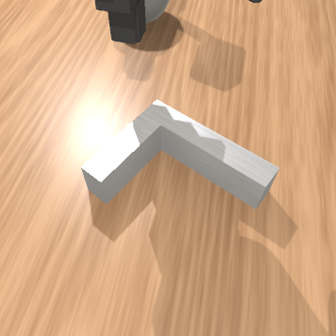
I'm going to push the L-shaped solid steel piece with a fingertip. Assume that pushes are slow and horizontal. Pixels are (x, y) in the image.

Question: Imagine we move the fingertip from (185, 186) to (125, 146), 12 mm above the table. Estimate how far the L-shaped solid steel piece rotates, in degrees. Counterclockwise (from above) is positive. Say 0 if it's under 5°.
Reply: -9
